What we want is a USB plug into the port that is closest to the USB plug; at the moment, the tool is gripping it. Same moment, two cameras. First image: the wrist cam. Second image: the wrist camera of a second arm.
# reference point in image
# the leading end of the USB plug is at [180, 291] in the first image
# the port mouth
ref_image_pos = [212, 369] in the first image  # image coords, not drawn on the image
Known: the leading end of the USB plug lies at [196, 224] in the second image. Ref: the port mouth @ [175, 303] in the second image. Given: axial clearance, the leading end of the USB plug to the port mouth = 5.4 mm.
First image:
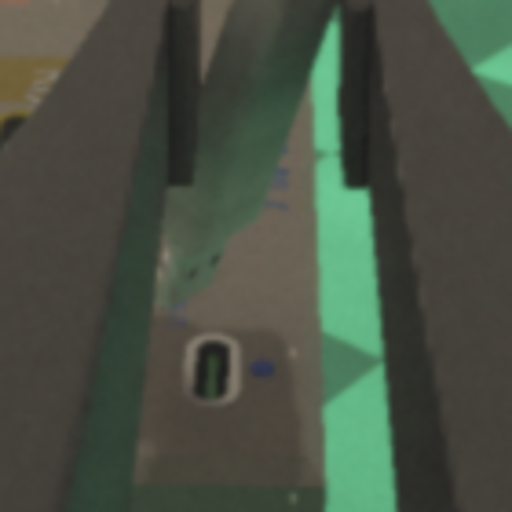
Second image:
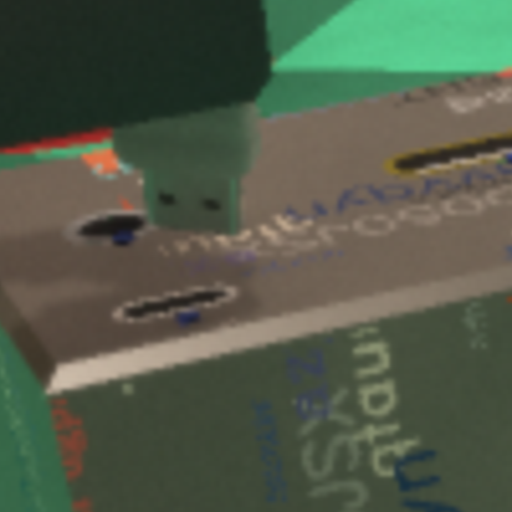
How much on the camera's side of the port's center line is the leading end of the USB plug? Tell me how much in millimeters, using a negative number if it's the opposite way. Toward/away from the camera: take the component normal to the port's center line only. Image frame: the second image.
-3.5
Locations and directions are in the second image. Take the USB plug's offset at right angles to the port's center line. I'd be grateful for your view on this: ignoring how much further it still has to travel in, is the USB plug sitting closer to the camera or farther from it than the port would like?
farther
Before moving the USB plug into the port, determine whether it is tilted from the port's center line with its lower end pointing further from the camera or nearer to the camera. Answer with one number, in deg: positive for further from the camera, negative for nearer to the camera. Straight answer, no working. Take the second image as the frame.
18
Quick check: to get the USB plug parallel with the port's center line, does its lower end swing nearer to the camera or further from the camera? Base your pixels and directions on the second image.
nearer
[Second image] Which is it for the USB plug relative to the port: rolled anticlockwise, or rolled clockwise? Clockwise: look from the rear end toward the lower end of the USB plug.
clockwise
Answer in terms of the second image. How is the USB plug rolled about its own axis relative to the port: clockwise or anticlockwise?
clockwise
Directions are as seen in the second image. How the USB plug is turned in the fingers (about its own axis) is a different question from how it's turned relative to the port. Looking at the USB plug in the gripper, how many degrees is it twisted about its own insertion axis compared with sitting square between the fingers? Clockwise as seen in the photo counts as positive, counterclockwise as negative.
31°
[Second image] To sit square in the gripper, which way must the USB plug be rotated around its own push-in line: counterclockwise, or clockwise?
It must be rotated counterclockwise, by 31 degrees.
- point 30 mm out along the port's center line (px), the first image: [213, 50]
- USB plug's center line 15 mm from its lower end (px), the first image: [234, 143]
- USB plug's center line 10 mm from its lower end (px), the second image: [184, 126]
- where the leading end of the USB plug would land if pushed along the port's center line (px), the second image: [208, 284]
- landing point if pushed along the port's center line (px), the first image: [180, 345]
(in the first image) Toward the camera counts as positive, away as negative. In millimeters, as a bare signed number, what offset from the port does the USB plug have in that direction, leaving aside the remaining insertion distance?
-3.7
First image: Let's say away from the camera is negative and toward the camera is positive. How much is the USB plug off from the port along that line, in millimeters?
-3.7 mm
